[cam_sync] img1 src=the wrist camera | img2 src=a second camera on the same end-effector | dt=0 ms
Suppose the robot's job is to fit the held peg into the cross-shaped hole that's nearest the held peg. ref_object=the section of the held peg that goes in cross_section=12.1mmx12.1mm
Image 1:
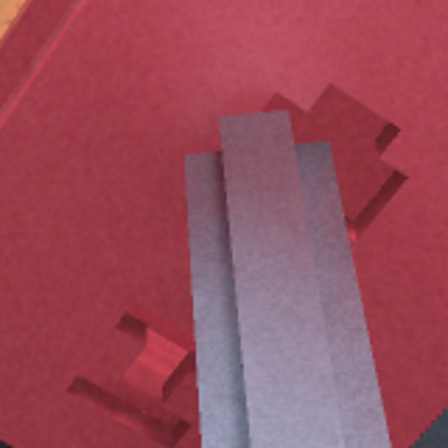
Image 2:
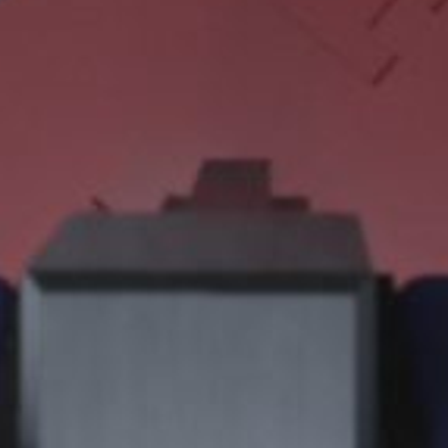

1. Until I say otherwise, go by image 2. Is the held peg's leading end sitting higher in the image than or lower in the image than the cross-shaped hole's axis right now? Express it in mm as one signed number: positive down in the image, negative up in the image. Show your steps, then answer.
Tip at (237, 229), cross-shaped hole at (179, 219)
Gap along the axis ≈ 1.9 mm
Pushed straight in, it lands at (237, 225)
Its miss has a component of 6.5 px down in the image
Scale that way ≈ 11.64 px/mm
Offset = 6.5 / 11.64 = 0.6 mm
So: 0.6

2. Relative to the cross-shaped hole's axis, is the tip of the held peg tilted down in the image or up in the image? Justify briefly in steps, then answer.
Tip at (237, 229)
50 mm back along its center line: (217, 337)
If it were straight, that would be at (249, 363)
The difference has a component of 25.2 px up in the image
At about 16.34 px/mm, that's 25.2 / 16.34 = 1.5 mm
Its back end leans asin(1.5 / 50) = 2° that way, so its tip points down in the image
So: Down

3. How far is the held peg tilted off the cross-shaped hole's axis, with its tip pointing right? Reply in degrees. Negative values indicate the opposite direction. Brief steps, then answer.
Tip at (237, 229)
50 mm back along its center line: (217, 337)
If it were straight, that would be at (249, 363)
The difference has a component of 31.9 px left
At about 16.26 px/mm, that's 31.9 / 16.26 = 2.0 mm
Its back end leans asin(2.0 / 50) = 2° that way, so its tip points right
So: 2

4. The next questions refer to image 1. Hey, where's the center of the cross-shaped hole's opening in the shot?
(317, 168)

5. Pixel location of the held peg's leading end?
(258, 176)

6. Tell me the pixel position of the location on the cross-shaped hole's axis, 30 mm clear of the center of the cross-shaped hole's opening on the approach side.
(336, 350)

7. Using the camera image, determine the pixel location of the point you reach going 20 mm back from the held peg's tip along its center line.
(274, 299)

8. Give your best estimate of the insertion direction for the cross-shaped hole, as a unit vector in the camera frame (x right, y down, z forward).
[-0.02, -0.55, 0.84]

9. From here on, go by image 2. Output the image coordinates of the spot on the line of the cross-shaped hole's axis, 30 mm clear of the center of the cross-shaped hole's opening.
(174, 285)

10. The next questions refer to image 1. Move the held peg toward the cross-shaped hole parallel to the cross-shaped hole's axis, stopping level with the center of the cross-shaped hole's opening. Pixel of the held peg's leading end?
(258, 167)
